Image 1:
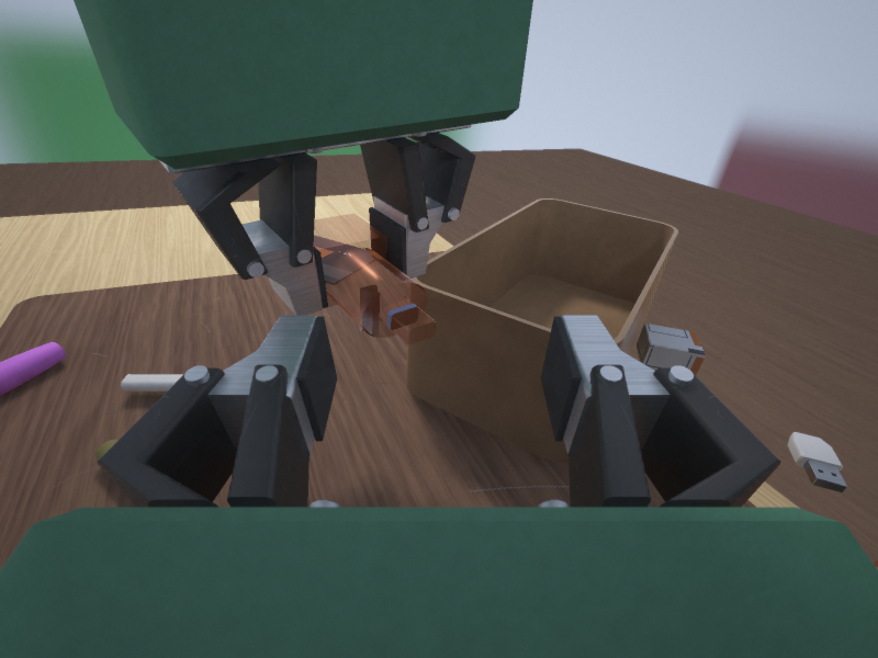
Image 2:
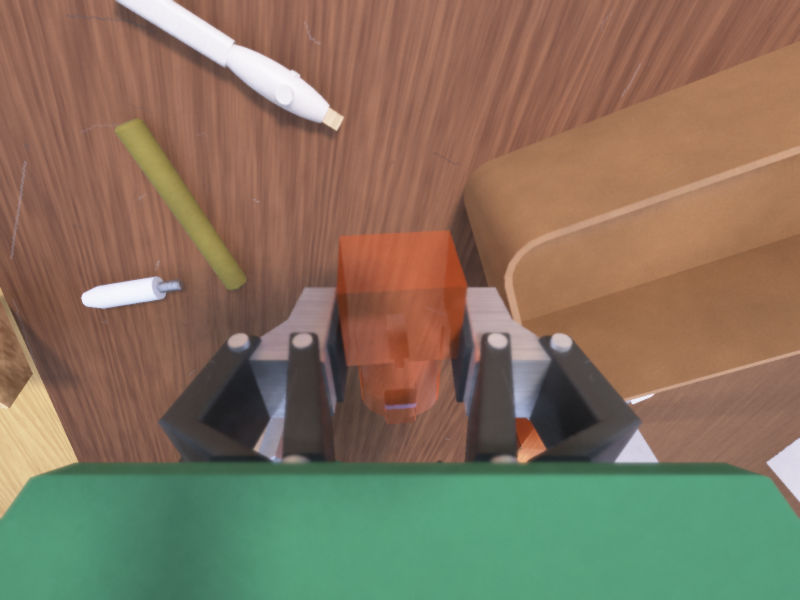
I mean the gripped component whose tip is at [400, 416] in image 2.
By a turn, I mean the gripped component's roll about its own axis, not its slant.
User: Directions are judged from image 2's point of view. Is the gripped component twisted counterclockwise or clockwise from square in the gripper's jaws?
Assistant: counterclockwise
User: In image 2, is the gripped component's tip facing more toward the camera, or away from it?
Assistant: away
